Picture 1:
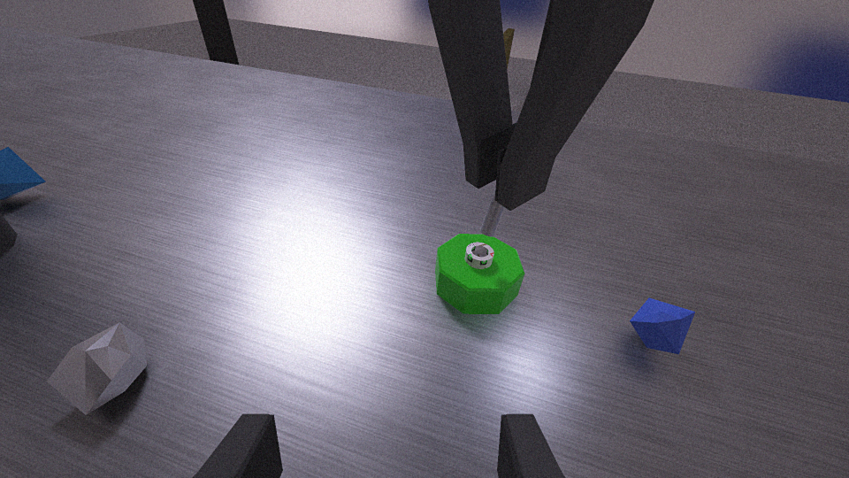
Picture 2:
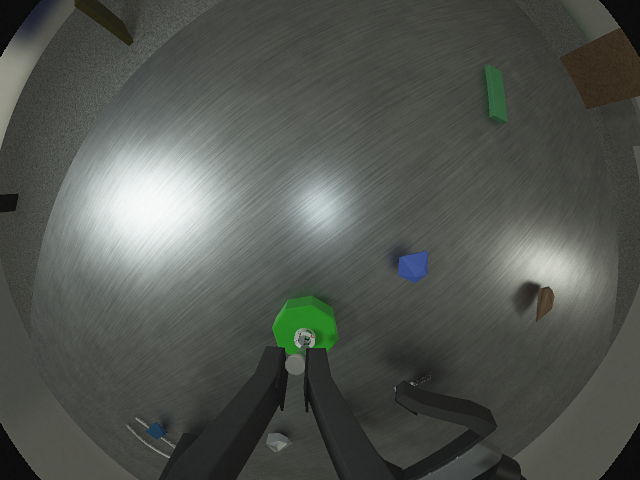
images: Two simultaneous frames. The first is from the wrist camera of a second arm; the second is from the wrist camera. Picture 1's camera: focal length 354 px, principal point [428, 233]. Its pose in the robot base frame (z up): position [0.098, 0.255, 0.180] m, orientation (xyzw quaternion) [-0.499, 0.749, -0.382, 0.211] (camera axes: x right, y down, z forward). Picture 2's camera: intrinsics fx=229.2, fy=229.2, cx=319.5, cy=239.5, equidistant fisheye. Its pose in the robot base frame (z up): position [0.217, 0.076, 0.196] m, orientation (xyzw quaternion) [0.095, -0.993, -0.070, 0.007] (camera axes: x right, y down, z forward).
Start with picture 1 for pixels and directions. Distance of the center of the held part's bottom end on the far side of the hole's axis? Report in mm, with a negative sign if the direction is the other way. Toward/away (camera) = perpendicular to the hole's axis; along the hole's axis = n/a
-0.2
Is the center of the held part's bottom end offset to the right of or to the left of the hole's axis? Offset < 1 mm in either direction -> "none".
right
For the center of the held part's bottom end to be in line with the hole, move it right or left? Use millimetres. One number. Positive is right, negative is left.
-1.5
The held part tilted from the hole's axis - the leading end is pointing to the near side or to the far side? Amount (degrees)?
near side, 19.4°
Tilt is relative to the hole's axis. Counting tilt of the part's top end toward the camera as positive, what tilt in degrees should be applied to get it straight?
19.4°
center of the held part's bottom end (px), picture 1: [486, 233]
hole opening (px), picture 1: [480, 251]
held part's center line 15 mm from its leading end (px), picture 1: [497, 205]
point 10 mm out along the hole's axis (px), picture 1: [483, 236]
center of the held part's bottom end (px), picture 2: [305, 350]
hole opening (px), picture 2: [304, 340]
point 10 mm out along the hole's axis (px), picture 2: [303, 349]
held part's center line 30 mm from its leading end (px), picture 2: [295, 364]
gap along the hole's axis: 12.3 mm
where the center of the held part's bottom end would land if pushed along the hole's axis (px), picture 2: [306, 340]
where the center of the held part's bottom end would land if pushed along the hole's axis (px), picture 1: [482, 252]
